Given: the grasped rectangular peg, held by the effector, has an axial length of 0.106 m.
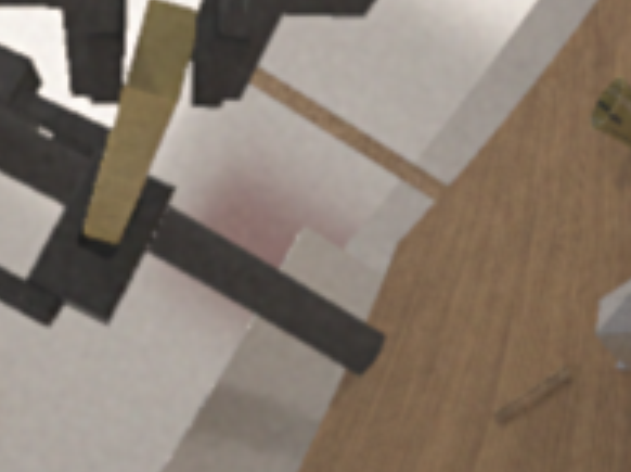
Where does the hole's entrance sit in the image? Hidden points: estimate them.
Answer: [109, 220]
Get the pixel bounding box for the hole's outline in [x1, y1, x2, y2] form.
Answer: [74, 179, 144, 262]
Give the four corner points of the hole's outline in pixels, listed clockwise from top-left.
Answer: [107, 179], [144, 197], [111, 262], [74, 243]
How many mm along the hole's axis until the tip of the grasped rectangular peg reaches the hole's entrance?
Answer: Unclear when looking along the axis: about 15 to 45 mm. A look from the side would settle it.
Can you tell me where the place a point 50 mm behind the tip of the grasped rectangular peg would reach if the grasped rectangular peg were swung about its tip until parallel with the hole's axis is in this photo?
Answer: [111, 169]
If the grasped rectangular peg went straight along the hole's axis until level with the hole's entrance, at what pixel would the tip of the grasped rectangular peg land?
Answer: [108, 219]
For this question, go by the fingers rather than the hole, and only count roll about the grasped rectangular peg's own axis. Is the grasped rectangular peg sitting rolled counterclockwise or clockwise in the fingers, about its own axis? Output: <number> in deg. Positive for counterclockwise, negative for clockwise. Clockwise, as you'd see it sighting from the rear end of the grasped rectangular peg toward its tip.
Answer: -12.8
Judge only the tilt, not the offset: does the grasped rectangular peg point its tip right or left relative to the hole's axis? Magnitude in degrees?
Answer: Left, 5.8°
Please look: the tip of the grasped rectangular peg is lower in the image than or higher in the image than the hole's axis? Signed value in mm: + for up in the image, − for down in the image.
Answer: +0.3
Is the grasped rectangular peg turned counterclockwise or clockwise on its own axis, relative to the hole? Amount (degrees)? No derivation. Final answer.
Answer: Counterclockwise, 12.6°
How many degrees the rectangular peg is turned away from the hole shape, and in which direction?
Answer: 12.6° counterclockwise
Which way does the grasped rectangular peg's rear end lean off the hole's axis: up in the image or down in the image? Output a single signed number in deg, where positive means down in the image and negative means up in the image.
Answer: -7.4
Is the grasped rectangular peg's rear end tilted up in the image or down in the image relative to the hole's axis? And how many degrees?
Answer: Up, 7.4°
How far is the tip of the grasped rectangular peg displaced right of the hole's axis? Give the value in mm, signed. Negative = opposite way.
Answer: -0.3
